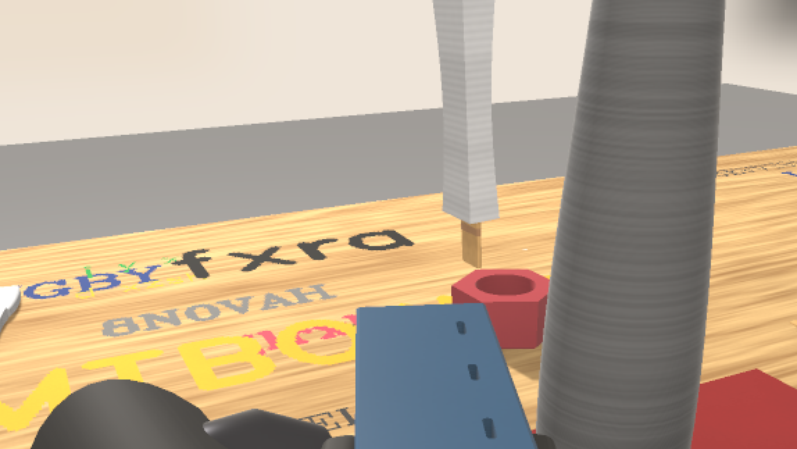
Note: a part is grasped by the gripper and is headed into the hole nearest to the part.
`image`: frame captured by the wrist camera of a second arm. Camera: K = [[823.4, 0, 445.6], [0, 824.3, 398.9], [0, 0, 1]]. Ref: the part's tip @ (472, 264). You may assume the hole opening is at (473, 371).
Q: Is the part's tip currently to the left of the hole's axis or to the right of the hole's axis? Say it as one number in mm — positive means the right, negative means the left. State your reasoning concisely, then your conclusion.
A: Tip at (472, 264), hole at (473, 371)
Gap along the axis ≈ 11.8 mm
Pushed straight in, it lands at (470, 365)
Its miss has a component of 3.2 px to the left
Scale that way ≈ 8.98 px/mm
Offset = 3.2 / 8.98 = 0.4 mm
So: -0.4
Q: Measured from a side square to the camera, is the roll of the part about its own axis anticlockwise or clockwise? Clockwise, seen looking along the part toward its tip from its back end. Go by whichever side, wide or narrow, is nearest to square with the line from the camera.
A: Anticlockwise
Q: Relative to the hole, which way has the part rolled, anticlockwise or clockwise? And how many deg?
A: Anticlockwise, 23°
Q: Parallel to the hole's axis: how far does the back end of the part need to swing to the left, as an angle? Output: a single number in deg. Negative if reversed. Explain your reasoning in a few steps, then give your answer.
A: Tip at (472, 264)
20 mm back along its center line: (465, 60)
If it were straight, that would be at (475, 60)
The difference has a component of 10.0 px to the left
At about 10.63 px/mm, that's 10.0 / 10.63 = 0.9 mm
Its back end leans asin(0.9 / 20) = 3° that way, so its tip points to the right
So: -3
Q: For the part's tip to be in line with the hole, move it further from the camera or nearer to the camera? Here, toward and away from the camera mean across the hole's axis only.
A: Nearer
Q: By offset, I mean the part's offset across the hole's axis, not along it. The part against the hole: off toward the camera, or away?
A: away
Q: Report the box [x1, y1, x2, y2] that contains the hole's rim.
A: [467, 363, 480, 380]
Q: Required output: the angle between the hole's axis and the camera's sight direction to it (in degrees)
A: 64°
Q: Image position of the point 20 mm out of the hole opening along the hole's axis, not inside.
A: (476, 190)
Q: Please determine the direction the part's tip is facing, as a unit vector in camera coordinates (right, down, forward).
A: [0.05, 0.88, 0.47]
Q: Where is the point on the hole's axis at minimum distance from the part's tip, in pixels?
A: (475, 269)
